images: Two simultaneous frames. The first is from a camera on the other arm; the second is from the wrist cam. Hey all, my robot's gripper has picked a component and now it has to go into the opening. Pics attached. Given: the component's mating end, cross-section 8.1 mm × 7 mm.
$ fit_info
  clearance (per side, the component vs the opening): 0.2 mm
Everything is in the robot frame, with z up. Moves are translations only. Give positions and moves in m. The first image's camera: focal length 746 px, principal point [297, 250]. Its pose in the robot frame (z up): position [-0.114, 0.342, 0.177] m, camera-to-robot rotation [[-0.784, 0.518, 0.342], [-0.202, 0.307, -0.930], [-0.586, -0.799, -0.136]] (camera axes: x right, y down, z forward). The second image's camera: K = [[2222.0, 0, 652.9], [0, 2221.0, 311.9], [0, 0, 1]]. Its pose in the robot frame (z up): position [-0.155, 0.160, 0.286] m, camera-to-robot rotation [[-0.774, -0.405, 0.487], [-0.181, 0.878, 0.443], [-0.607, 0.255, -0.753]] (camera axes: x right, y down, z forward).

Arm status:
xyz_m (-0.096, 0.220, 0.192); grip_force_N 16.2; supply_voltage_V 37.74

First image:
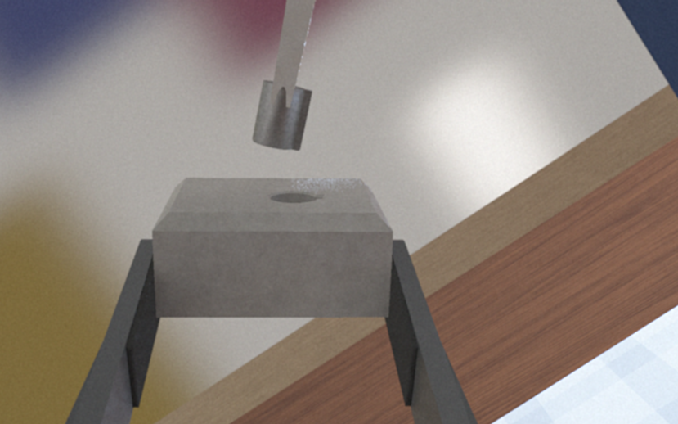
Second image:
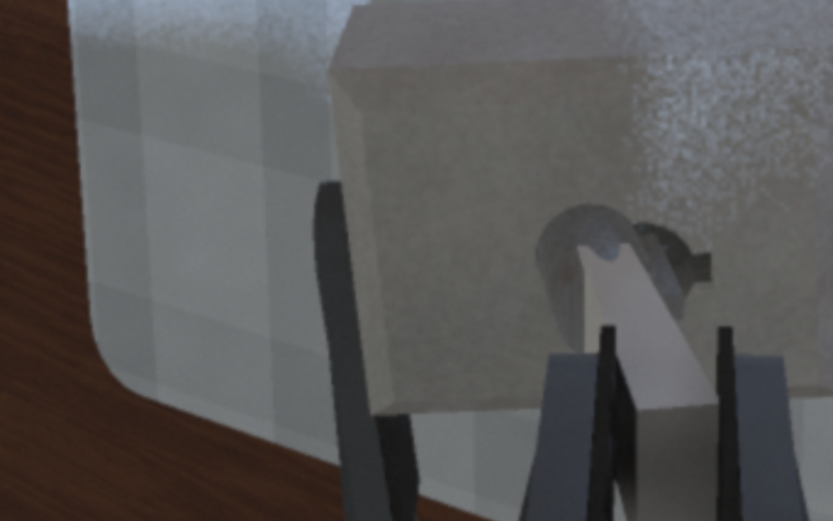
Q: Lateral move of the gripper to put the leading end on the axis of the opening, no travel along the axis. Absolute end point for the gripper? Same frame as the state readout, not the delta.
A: (-0.100, 0.224, 0.189)

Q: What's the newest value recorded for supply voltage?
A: 37.74 V
